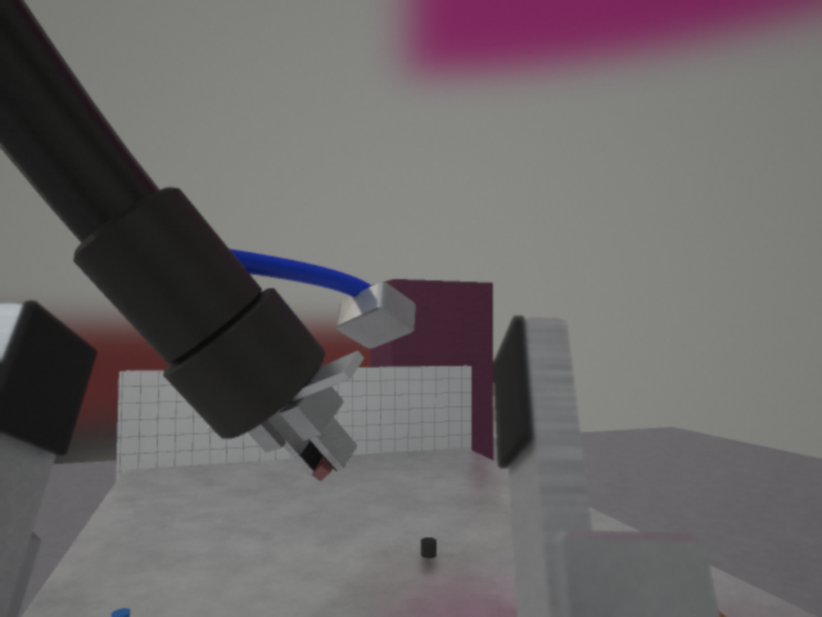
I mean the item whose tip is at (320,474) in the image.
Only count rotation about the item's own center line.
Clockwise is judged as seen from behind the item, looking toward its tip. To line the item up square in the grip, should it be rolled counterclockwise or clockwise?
Counterclockwise
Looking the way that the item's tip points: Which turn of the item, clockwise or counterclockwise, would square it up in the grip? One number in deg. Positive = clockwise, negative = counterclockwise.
-19
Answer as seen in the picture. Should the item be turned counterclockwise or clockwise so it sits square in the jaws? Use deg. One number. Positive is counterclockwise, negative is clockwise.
-19
